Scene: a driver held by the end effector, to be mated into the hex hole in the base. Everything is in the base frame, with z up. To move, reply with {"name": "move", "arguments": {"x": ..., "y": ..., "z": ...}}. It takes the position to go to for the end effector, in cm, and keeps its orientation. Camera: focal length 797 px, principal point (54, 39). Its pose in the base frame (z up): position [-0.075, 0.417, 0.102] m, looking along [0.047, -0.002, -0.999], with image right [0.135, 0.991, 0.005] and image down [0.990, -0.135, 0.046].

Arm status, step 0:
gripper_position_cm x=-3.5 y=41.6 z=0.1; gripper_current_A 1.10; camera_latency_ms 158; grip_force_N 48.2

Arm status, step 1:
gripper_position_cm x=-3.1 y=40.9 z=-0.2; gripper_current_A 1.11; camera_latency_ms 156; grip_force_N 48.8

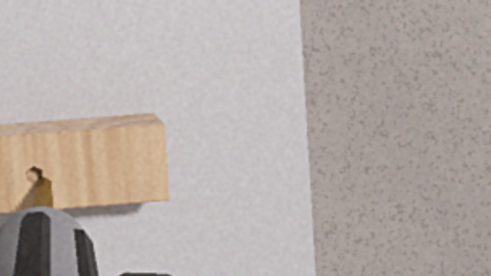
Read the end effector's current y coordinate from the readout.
40.9 cm
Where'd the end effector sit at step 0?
x=-3.5 y=41.6 z=0.1
